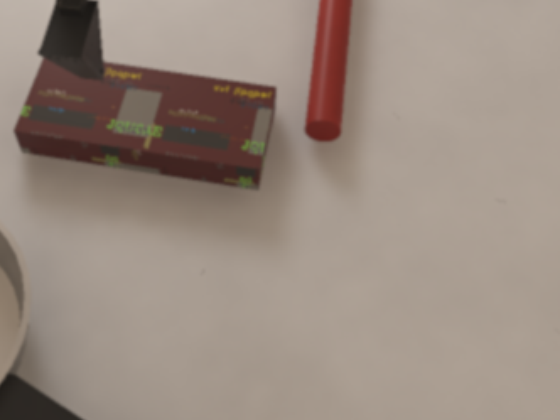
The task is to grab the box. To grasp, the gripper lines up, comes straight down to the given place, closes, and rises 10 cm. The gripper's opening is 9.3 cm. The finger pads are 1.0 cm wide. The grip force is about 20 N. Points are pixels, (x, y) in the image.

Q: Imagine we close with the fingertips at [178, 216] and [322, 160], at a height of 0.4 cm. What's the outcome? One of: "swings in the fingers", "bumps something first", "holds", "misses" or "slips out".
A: slips out
